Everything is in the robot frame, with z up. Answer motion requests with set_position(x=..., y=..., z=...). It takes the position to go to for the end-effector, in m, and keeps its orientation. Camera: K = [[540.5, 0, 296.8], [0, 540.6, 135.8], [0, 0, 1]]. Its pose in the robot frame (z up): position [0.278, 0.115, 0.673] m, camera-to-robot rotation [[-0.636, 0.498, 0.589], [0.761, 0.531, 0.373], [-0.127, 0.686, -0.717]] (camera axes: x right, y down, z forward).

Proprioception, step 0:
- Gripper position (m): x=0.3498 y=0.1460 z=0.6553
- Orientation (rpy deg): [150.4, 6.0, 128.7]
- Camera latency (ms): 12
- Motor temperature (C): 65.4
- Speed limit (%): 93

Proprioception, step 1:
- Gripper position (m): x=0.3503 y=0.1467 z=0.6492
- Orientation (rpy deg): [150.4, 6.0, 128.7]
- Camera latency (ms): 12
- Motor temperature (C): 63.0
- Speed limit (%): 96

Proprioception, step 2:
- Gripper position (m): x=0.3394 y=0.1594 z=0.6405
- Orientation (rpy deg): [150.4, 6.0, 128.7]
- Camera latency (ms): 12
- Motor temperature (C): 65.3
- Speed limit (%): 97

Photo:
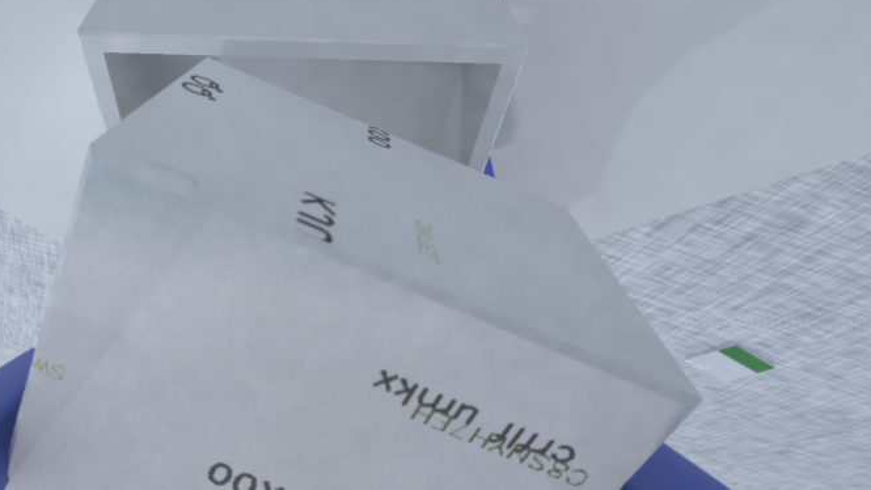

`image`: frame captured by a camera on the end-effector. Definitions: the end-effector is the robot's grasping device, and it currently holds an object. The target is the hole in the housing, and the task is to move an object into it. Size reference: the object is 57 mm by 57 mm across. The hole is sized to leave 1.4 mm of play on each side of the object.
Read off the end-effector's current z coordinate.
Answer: 0.6405

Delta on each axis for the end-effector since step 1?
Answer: x=-0.0109 y=0.0127 z=-0.0087

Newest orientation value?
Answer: [150.4, 6.0, 128.7]

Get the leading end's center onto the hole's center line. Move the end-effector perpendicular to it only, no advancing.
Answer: set_position(x=0.3396, y=0.1555, z=0.6408)
